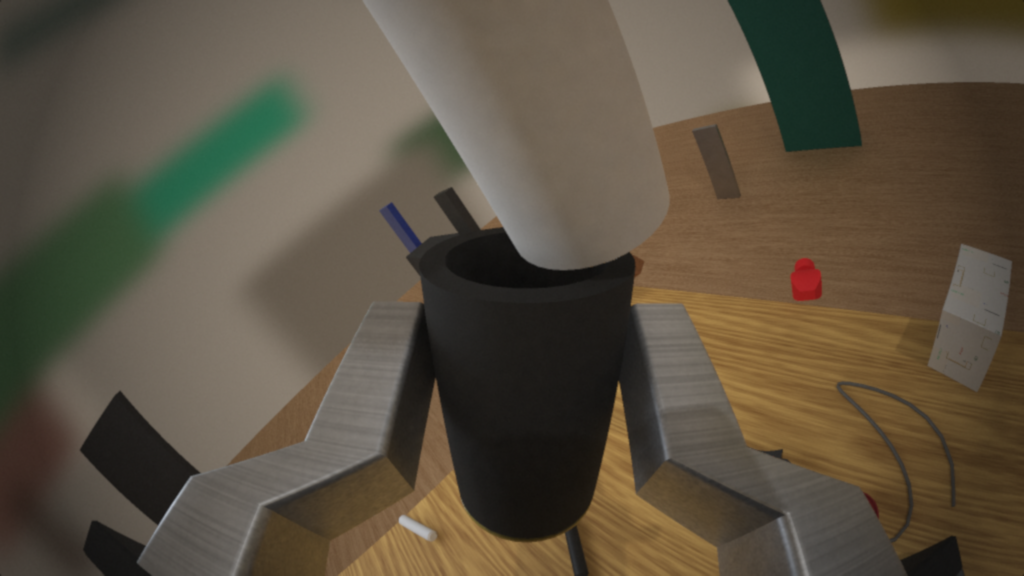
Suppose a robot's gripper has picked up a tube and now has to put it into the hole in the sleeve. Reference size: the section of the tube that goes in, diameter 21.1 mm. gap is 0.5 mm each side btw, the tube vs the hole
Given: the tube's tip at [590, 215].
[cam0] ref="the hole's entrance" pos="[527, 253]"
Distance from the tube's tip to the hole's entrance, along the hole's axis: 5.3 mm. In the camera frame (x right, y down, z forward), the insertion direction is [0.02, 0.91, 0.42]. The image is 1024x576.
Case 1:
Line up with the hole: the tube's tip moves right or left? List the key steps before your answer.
Tip at [590, 215], hole at [527, 253]
Gap along the axis ≈ 5.3 mm
Pushed straight in, it lands at [589, 254]
Its miss has a component of 61.9 px right
Scale that way ≈ 7.45 px/mm
Offset = 61.9 / 7.45 = 8.3 mm
So: Left

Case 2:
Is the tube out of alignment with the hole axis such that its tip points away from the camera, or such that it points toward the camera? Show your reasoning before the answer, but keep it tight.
If it were straight, the tube would be seen about 77° from end-on
It's seen about 56° from end-on
Its rear end leans 77 - 56 = 21° toward the camera, so its tip points away from the camera
So: Away

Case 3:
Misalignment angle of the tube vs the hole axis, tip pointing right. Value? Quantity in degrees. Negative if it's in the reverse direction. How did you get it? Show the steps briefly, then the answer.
Tip at [590, 215]
20 mm back along its center line: [527, 72]
If it were straight, that would be at [592, 60]
The difference has a component of 66.0 px left
At about 8.9 px/mm, that's 66.0 / 8.9 = 7.4 mm
Its rear end leans asin(7.4 / 20) = 22° that way, so its tip points right
So: 22
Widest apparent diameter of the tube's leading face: 144 px
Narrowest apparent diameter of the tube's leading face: 84 px
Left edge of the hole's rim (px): [448, 252]
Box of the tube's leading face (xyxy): [524, 175, 662, 268]
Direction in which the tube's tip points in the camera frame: [0.43, 0.65, 0.63]
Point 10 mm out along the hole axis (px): [526, 179]
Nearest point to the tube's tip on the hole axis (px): [526, 215]
